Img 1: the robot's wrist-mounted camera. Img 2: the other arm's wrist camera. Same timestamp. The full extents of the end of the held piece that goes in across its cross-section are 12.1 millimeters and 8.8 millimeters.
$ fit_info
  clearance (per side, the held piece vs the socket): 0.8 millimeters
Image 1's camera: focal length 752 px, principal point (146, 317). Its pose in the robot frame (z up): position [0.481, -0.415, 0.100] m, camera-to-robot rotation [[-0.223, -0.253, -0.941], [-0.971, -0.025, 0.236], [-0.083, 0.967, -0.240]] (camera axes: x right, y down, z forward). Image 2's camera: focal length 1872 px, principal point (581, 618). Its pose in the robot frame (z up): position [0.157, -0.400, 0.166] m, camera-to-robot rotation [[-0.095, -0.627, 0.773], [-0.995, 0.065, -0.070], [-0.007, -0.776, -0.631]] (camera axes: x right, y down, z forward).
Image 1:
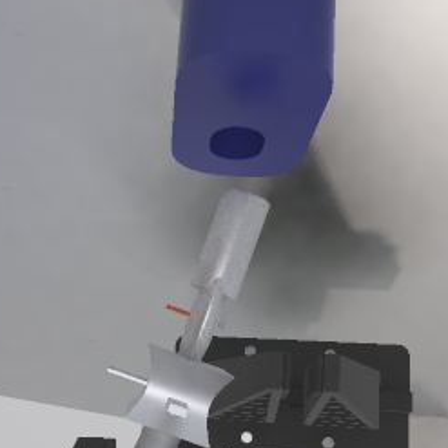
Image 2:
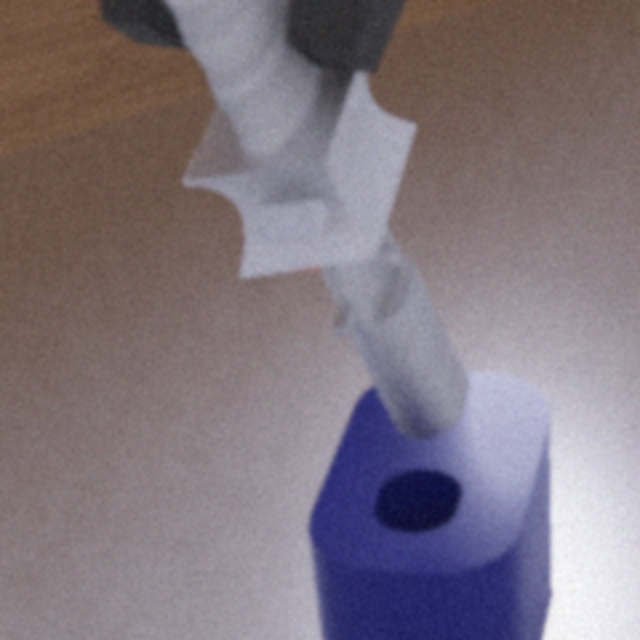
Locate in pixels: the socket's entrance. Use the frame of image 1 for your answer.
(236, 144)

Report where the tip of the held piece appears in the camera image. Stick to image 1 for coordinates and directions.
(246, 198)

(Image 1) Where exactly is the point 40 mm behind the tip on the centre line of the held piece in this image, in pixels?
(174, 398)

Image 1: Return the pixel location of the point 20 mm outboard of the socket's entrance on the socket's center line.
(231, 240)

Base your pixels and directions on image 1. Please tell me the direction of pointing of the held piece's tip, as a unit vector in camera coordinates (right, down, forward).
[0.34, -0.94, 0.00]

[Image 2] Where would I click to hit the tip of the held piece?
(434, 404)

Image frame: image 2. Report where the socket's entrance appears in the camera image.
(418, 500)

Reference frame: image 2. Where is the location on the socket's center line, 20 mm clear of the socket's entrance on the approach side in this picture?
(407, 361)

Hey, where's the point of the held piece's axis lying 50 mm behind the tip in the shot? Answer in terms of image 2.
(260, 63)

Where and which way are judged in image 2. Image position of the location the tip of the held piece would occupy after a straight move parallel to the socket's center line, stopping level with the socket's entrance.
(439, 488)

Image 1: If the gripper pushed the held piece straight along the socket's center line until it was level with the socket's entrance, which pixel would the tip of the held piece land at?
(249, 138)

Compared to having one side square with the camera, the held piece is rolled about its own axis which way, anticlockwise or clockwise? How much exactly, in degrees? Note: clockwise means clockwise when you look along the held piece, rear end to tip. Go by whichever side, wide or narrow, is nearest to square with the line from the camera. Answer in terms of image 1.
clockwise, 4 deg

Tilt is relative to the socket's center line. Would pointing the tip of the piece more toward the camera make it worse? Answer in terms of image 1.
Yes

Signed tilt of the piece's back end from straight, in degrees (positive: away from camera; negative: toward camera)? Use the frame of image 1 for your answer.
+12°

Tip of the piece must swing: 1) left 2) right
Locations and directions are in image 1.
1

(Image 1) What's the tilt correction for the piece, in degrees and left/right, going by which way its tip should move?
16° left

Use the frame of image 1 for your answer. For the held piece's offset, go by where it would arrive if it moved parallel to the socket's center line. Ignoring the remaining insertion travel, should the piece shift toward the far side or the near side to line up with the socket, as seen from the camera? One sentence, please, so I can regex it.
It should shift toward the far side.

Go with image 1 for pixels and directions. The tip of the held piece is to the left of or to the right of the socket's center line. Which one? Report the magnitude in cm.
right, 0.24 cm

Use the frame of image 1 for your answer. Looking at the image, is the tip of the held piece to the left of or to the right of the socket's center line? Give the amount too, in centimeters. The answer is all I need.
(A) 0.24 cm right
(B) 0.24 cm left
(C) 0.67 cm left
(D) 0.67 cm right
A

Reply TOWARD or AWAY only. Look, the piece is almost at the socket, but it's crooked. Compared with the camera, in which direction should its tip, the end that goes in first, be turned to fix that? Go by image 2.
TOWARD
